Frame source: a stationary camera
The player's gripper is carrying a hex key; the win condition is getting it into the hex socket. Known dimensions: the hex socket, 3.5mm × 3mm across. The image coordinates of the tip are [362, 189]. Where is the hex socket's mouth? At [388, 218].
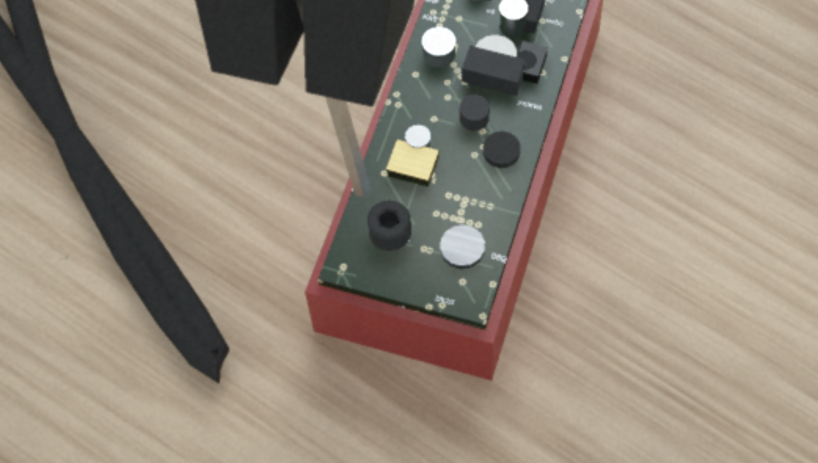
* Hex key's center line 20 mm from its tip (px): [342, 122]
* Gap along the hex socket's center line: 12 mm
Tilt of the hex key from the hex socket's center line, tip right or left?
Right
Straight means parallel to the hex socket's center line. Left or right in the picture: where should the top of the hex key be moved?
Right
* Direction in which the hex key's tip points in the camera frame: [0.06, 0.53, 0.85]
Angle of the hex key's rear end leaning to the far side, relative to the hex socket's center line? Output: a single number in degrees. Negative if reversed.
2
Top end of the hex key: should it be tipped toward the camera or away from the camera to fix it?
toward
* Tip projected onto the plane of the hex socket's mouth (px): [366, 223]
